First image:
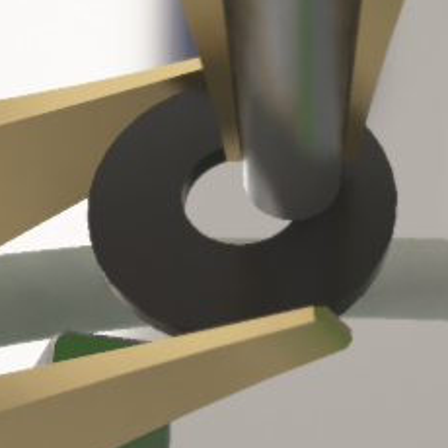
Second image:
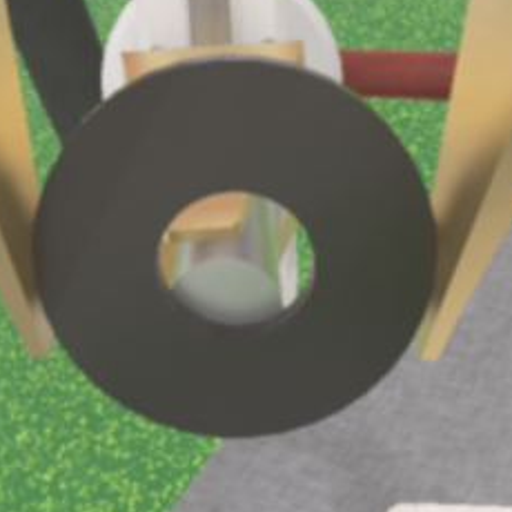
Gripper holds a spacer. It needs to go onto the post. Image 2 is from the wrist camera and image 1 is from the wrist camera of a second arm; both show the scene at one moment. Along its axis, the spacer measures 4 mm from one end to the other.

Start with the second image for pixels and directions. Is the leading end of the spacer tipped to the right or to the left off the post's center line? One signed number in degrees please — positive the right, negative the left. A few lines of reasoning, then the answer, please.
Leading end at [235, 256]
10 mm back along its center line: [235, 288]
If it were straight, that would be at [235, 287]
The difference has a component of 0.1 px to the left
At about 8.67 px/mm, that's 0.1 / 8.67 = 0.0 mm
Its rear end leans asin(0.0 / 10) = 0° that way
So: 0
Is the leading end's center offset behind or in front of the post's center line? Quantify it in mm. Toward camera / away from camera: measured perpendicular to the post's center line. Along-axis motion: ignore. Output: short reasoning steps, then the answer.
The second image: leading end at [235, 256], post at [225, 313]
The first image: leading end at [242, 191], post at [292, 179]
Let g be the gap along the axis, d the offset away from the second image's camera, and s the offset to the right in the second image
s ≈ 1.2 mm
In the second image it looks -7.1 mm out along the axis: 0.41 g + 0.91 d - 0.01 s = -7.1
In the first image it looks 1.9 mm out along the axis: 0.58 g - 0.08 d + 0.81 s = 1.9
Solving: g = 0.5 mm, d = -8.0 mm
So: in front, 8.0 mm
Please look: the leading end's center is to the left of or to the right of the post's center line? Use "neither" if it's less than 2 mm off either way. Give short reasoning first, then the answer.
Leading end at [235, 256], post at [225, 313]
Gap along the axis ≈ 0.5 mm
Pushed straight on, it lands at [235, 254]
Its miss has a component of 9.6 px to the right
Scale that way ≈ 7.83 px/mm
Offset = 9.6 / 7.83 = 1.2 mm
So: neither
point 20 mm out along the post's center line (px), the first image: [292, 243]
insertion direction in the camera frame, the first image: [0.00, -0.62, -0.78]
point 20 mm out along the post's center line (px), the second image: [222, 387]
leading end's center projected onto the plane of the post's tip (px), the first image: [242, 189]
